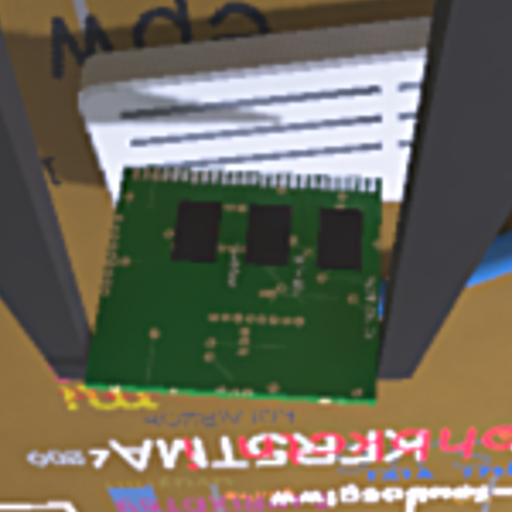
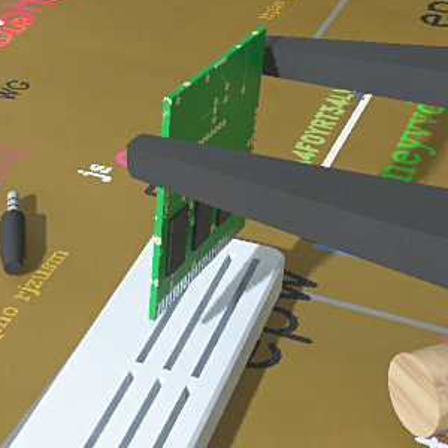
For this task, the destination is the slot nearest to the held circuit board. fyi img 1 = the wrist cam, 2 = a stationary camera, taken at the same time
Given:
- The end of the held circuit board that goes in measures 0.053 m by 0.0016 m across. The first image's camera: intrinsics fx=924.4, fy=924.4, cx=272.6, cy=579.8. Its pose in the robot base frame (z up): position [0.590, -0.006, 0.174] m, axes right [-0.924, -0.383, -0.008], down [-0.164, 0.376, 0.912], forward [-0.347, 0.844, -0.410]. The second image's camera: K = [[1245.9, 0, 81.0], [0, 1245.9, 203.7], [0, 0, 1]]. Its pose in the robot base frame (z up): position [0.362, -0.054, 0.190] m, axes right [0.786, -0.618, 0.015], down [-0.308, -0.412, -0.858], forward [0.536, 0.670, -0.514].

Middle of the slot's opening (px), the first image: (252, 131)
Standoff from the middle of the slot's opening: 11 mm
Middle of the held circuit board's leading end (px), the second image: (199, 270)
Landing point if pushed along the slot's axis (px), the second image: (197, 306)
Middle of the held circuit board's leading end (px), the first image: (252, 173)
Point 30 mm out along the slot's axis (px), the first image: (250, 241)
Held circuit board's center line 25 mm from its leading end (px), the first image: (242, 268)
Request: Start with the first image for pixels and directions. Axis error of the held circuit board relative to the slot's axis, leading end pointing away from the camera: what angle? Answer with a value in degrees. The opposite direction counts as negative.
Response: -1
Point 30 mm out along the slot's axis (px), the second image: (209, 203)
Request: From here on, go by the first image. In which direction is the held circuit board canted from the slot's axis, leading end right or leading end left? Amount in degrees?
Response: 3° right
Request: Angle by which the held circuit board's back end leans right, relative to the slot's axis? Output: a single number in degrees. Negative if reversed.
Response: -3
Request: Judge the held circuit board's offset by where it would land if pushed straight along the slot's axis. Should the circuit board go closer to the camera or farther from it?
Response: Closer
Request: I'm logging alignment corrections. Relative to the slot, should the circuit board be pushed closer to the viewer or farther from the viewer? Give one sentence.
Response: It should be pushed closer to the viewer.
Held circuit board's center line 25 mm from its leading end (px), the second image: (208, 178)
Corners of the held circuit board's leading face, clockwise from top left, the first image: (126, 164), (379, 176), (378, 183), (127, 170)
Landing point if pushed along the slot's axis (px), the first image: (253, 136)
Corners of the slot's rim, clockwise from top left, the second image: (228, 252), (235, 254), (171, 370), (162, 367)
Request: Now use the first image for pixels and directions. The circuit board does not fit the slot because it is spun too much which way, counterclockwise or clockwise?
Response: clockwise
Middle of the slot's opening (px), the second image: (201, 307)
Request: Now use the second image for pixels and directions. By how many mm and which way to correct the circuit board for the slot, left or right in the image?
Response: 1 mm right
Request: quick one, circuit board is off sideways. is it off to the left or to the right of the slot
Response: to the left
